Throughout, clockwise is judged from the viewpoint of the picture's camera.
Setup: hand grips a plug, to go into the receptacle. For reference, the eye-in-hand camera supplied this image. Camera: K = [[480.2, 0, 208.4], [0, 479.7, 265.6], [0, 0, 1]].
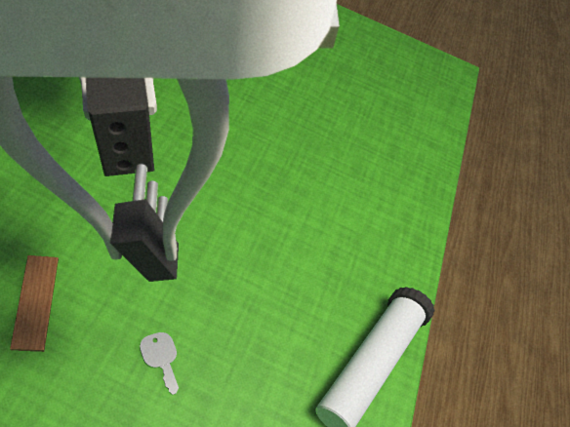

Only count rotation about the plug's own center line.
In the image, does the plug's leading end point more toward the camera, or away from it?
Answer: Away
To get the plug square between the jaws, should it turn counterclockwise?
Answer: No
